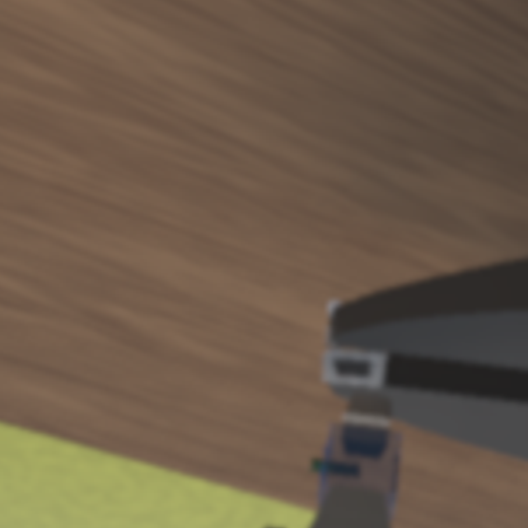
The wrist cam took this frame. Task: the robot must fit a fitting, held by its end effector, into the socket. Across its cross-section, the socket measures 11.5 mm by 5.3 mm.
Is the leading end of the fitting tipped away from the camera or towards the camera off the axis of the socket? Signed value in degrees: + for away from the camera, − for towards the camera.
-2
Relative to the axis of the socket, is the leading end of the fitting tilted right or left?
right
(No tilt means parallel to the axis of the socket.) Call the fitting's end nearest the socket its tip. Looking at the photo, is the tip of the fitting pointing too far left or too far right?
It's pointing too far right.
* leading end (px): [371, 394]
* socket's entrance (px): [353, 368]
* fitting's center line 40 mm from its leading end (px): [356, 498]
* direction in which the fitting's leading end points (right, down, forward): [0.19, -0.54, 0.82]
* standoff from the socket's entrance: 12 mm
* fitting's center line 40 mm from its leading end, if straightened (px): [371, 493]
